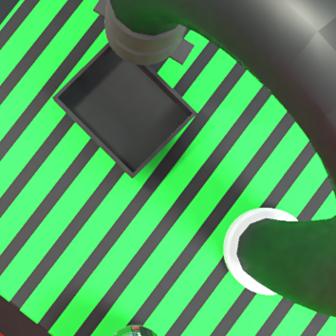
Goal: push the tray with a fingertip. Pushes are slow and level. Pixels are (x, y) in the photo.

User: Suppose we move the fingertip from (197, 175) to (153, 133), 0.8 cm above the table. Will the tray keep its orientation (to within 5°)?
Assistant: Yes.
